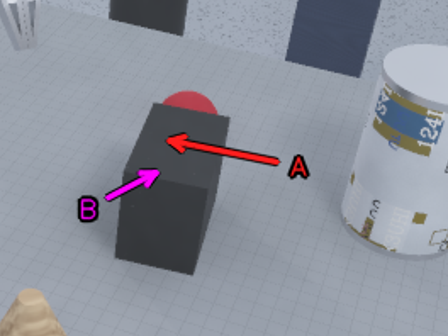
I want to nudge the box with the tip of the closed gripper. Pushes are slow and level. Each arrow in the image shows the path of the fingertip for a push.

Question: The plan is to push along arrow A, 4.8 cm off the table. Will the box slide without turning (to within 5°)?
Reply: No.
